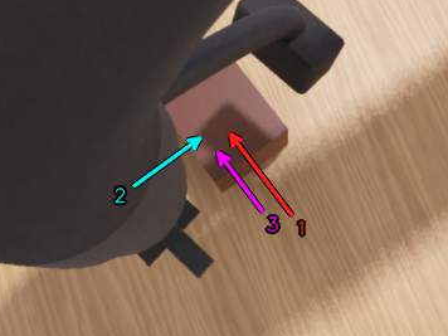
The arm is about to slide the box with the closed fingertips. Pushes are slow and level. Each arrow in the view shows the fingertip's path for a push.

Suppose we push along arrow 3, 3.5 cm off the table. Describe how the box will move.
It slides, and turns clockwise by about 10° (seen from above).

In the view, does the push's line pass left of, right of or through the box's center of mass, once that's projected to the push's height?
Left of it

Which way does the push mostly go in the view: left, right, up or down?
up

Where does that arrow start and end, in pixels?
From (261, 210) to (219, 153)
